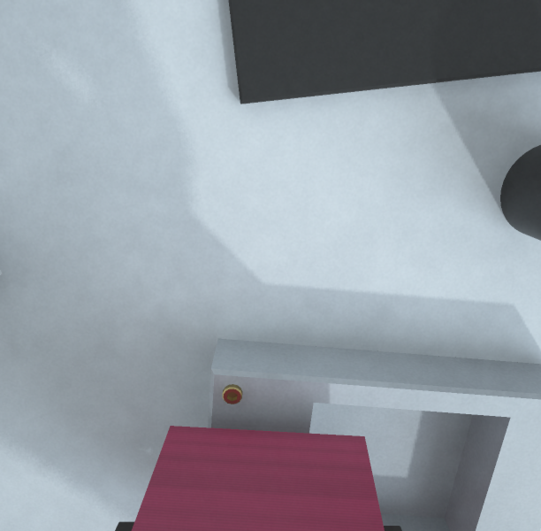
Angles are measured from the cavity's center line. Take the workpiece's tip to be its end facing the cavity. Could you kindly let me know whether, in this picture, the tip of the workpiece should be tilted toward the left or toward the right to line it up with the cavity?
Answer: The tip should be tilted toward the left.
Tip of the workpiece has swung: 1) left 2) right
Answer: 2
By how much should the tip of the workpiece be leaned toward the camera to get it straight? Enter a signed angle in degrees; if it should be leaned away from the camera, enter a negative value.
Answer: -4°
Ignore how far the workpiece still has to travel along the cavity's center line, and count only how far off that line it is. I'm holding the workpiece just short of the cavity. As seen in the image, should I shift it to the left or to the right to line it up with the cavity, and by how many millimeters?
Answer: To the right, 32.5 mm
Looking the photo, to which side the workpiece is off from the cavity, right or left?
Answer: Left
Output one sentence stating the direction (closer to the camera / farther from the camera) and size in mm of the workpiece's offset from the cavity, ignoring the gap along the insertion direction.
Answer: The workpiece is 7.1 mm closer to the camera.
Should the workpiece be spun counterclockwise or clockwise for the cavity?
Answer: Clockwise
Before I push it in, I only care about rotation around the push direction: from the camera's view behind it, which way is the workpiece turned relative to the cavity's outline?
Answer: Counterclockwise
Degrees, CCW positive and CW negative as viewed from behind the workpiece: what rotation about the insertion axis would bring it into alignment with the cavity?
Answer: -4°
